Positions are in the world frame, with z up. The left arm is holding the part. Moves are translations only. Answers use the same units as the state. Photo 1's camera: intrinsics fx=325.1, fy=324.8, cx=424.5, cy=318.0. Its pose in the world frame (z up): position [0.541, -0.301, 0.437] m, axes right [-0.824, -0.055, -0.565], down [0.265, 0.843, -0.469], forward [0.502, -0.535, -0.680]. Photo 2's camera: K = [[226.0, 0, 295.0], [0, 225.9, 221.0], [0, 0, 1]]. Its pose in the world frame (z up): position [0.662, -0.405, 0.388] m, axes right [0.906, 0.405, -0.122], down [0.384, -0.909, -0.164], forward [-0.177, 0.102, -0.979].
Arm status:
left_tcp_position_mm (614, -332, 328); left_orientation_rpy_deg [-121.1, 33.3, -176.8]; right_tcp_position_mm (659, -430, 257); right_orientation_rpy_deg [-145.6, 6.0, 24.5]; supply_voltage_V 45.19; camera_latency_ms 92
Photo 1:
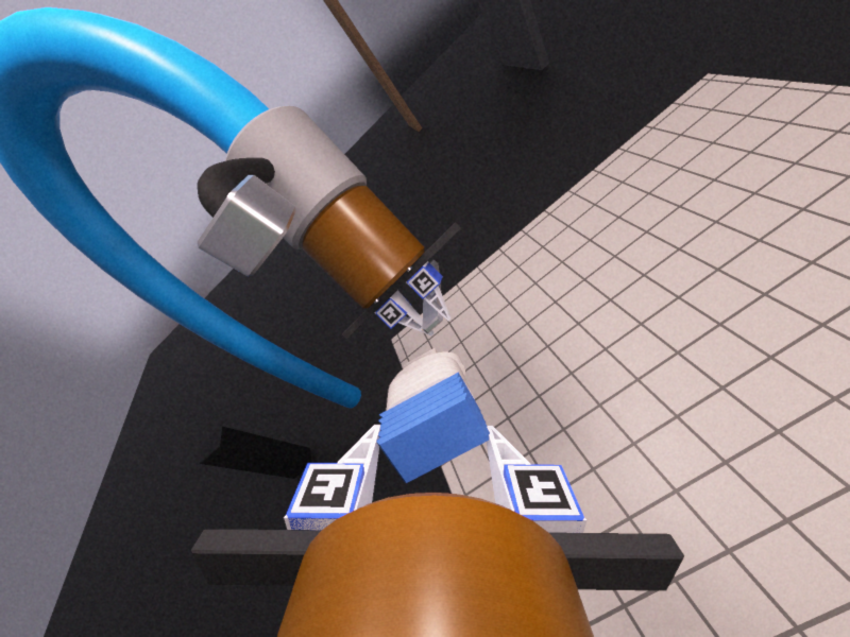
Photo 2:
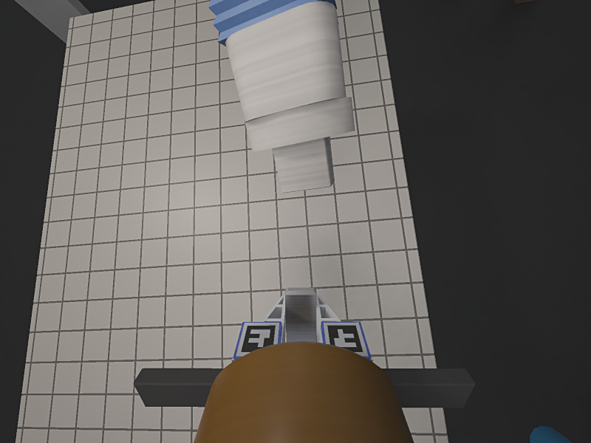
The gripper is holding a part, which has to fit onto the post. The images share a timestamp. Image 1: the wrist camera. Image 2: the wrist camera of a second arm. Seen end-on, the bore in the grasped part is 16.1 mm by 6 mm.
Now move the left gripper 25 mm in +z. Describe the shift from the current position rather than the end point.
(0, 0, 25)
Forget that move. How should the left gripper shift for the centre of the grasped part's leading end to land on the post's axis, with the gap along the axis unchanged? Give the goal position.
(609, -332, 324)
